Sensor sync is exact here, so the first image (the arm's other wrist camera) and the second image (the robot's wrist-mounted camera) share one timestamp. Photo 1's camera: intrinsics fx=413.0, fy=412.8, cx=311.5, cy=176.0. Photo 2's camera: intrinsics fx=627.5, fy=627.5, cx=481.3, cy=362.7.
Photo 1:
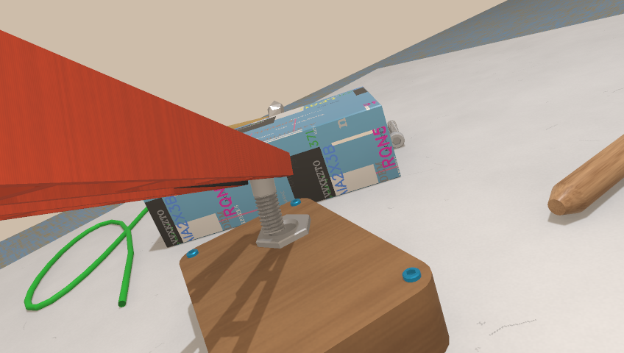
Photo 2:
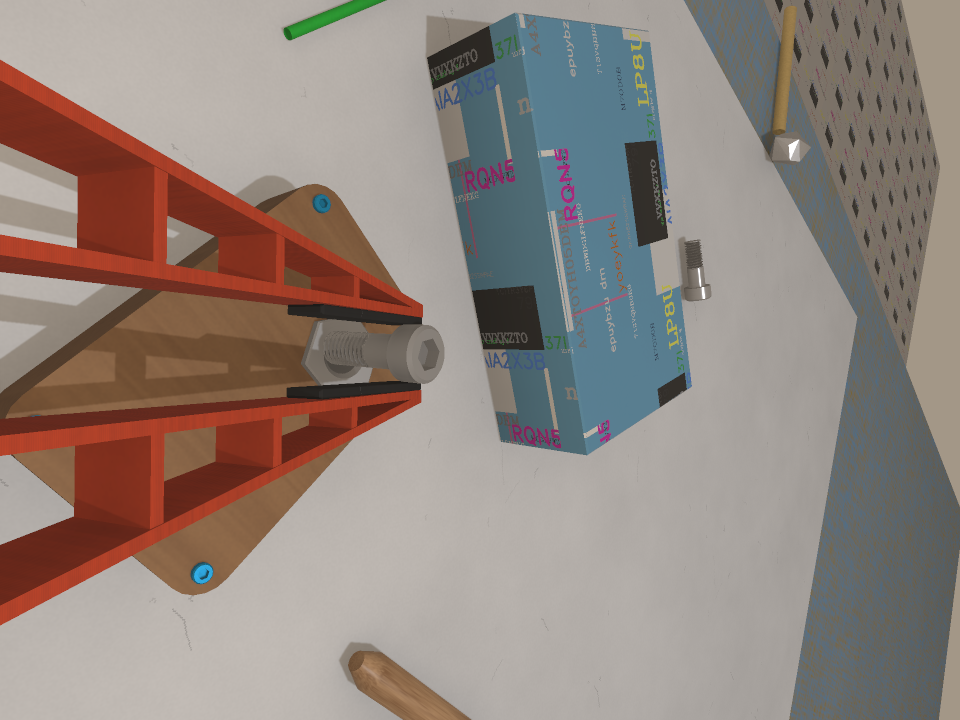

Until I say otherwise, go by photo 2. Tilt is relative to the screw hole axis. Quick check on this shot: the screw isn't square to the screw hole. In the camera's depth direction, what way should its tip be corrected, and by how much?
Away from the camera, 12°

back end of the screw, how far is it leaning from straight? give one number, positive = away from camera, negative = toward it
+12°

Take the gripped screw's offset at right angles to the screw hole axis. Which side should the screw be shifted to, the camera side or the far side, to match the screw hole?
The far side, 3.2 mm.

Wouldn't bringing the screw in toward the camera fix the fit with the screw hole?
No

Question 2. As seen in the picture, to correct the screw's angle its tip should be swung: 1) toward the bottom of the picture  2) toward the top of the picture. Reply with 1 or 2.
1

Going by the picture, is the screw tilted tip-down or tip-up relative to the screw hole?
tip-up

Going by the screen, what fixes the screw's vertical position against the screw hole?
Bring it lower
